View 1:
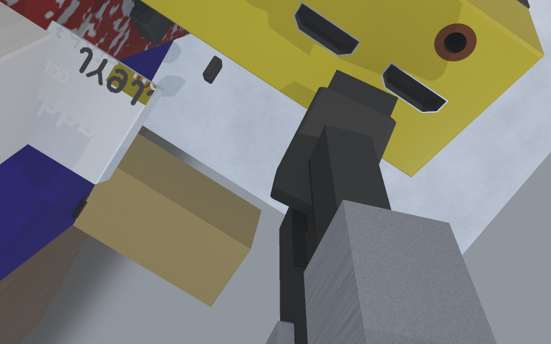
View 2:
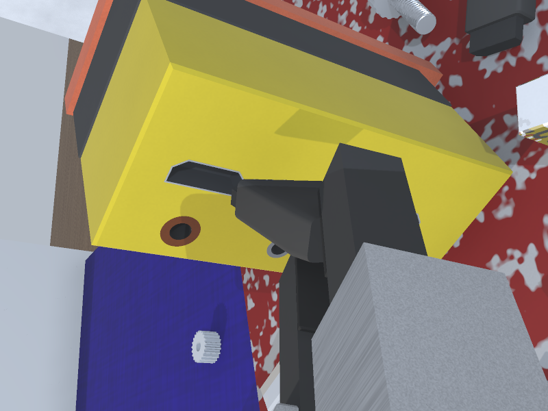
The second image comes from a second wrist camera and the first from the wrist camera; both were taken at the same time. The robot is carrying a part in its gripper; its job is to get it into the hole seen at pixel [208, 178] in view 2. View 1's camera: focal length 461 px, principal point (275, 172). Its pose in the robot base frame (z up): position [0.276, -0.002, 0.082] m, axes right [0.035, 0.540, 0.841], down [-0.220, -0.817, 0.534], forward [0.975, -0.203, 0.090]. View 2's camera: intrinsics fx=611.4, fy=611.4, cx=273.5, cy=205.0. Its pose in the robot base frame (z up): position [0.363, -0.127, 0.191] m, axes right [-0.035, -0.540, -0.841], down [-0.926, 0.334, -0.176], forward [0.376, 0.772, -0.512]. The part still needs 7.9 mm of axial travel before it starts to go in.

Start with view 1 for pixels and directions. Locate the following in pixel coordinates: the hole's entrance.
(411, 91)
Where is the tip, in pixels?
(364, 88)
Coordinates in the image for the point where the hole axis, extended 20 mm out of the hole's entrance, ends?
(406, 121)
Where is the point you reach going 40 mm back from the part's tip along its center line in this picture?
(316, 191)
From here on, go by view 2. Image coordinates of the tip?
(267, 191)
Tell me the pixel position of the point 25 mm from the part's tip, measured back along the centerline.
(309, 214)
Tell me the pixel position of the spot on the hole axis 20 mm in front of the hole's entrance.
(225, 225)
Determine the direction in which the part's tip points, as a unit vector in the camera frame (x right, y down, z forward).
[-0.42, -0.24, 0.87]
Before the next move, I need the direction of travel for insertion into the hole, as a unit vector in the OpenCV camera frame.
[-0.30, -0.64, 0.71]
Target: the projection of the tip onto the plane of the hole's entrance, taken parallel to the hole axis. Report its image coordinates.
(259, 174)
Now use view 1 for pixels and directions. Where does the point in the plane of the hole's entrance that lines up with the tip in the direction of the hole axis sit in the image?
(368, 78)
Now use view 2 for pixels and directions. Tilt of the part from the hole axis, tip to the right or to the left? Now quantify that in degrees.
left, 15.4 degrees
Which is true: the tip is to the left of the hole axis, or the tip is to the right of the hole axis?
right
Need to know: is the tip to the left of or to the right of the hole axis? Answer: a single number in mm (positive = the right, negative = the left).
14
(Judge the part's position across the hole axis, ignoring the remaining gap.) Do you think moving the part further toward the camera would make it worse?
No
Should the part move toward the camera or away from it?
toward
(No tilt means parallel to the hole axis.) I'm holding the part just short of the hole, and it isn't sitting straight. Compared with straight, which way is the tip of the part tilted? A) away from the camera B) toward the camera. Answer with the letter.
A
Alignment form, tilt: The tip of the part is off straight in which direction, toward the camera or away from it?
The tip is off straight by 21.6° away from the camera.
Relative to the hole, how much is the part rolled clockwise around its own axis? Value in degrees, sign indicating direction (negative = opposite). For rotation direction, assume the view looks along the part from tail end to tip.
-11.6
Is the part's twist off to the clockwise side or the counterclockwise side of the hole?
counterclockwise
